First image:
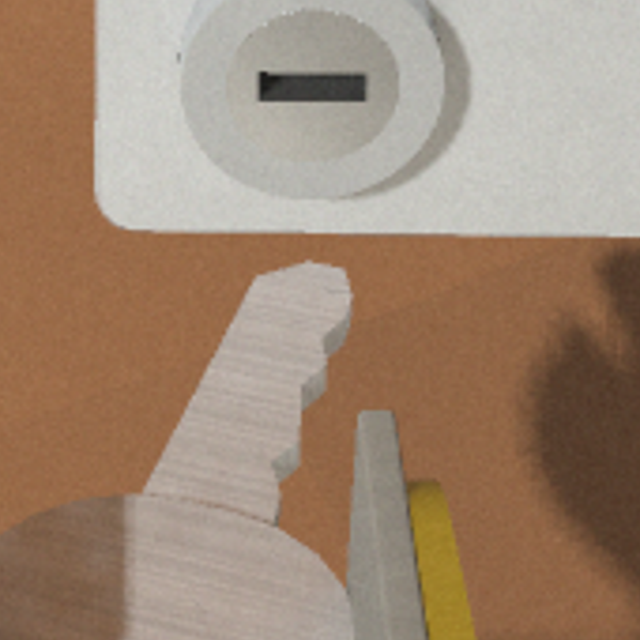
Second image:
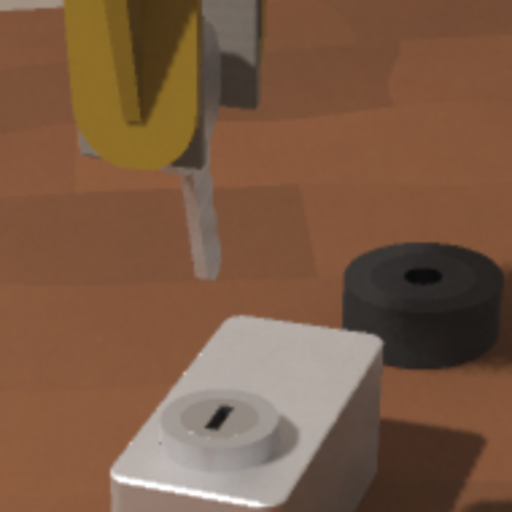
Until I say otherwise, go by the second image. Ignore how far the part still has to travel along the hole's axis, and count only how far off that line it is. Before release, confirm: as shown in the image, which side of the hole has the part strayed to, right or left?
Left
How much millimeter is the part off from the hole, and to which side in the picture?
1.2 mm to the left
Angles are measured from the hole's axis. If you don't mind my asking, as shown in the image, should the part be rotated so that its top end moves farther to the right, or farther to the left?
Its top end should move 5° farther to the right.
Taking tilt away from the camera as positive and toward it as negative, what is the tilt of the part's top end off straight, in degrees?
-18°
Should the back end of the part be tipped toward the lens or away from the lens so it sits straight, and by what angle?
Away from the lens, 18°
